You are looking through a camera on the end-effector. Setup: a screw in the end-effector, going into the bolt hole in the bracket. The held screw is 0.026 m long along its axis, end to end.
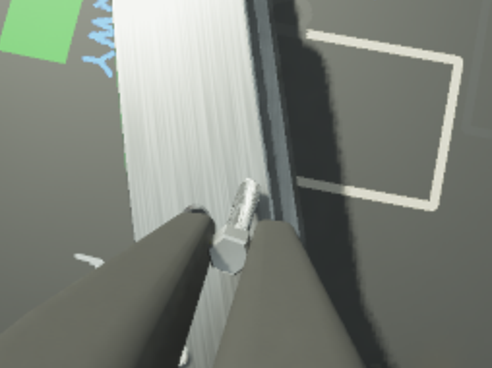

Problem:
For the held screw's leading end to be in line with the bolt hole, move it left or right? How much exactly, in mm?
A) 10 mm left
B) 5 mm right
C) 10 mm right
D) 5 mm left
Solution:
A
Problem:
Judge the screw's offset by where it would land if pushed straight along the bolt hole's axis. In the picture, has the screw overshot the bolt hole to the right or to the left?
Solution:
It has overshot to the right.
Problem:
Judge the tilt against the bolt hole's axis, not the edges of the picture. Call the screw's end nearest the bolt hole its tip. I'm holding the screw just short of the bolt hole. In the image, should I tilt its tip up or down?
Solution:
Down
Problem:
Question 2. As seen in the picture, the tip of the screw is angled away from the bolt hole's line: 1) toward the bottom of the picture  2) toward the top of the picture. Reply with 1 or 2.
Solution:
2
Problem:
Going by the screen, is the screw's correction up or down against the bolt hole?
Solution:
The correction is down on the screen.
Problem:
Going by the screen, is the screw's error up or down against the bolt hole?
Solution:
The error is up on the screen.
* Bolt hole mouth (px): (195, 219)
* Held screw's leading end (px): (250, 188)
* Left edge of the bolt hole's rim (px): (183, 219)
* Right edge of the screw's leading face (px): (260, 188)
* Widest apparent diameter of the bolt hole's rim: 25 px
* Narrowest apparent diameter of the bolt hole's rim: 24 px
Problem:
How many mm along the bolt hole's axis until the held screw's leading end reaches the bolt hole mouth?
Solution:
Unclear from nearly end-on: roughly 0 to 15 mm. A side view would help.
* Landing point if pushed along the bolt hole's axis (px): (252, 189)
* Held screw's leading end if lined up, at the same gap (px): (192, 218)
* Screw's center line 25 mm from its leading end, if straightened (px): (224, 171)
